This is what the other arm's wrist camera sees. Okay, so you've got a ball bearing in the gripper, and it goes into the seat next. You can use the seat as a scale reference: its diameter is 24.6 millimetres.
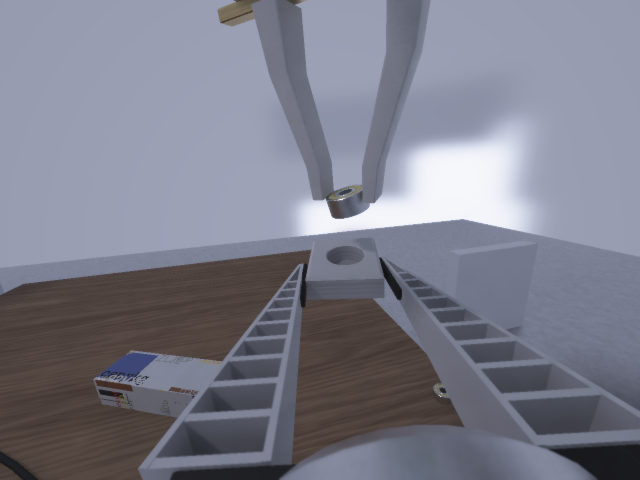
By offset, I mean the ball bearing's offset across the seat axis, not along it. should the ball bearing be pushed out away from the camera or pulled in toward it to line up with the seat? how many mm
pulled in toward the camera, 3.6 mm
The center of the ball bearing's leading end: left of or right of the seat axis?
right
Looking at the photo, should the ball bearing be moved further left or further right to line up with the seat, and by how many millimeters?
Further left, 4.5 mm
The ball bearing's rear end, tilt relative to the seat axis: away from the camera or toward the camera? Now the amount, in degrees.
away, 1°
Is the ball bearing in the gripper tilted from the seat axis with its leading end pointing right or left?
right
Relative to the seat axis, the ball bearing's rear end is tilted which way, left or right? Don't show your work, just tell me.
left
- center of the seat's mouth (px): [345, 254]
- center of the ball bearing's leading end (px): [350, 210]
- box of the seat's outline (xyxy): [326, 245, 364, 264]
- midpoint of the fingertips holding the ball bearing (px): [347, 196]
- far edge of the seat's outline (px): [345, 245]
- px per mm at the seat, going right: 1.5
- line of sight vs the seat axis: 59°
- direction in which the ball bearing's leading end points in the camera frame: [0.32, 0.86, 0.39]
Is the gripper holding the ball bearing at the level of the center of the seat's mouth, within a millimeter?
no
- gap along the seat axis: 29.0 mm
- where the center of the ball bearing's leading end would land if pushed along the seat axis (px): [352, 251]
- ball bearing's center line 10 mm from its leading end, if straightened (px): [349, 194]
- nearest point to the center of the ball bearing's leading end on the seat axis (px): [342, 212]
